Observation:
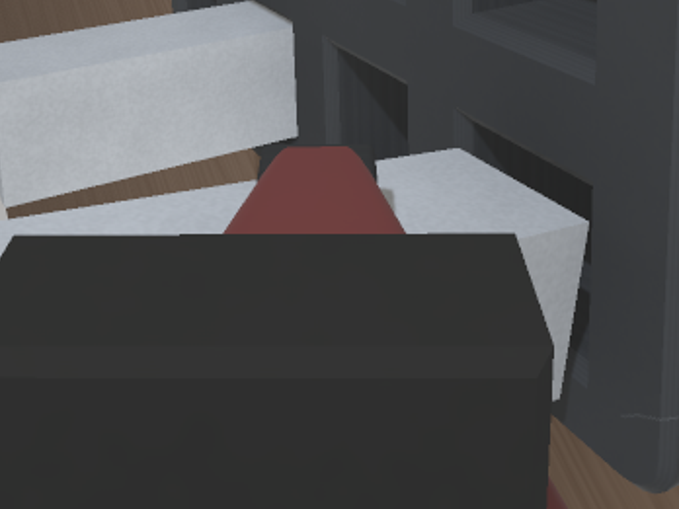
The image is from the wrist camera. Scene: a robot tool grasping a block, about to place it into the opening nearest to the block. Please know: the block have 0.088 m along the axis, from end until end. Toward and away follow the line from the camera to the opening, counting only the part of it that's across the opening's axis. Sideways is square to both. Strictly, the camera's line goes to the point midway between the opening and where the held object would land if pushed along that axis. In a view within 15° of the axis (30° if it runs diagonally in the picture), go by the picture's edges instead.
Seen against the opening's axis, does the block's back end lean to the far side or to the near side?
near side
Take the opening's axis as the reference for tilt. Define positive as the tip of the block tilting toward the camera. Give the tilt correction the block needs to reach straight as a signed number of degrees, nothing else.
9
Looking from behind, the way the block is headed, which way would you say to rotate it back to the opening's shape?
Counterclockwise.
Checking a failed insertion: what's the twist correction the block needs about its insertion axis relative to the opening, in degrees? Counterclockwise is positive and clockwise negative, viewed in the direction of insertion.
2°
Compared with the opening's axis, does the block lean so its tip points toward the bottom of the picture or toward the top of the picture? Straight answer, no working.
down
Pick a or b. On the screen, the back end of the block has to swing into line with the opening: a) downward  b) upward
a
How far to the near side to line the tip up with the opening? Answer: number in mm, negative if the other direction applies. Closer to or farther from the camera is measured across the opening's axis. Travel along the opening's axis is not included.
-3.3
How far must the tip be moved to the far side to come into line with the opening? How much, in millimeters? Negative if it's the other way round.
+3.3
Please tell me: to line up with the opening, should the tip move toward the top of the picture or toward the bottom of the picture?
up
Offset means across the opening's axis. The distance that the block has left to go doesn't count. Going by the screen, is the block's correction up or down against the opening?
The correction is up on the screen.
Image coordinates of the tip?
(506, 265)
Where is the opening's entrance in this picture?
(515, 237)
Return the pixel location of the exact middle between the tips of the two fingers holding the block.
(320, 295)
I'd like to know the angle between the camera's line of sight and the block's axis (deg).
48 degrees
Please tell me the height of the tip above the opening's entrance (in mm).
5.1 mm
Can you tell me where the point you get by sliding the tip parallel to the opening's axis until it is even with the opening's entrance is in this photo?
(537, 254)
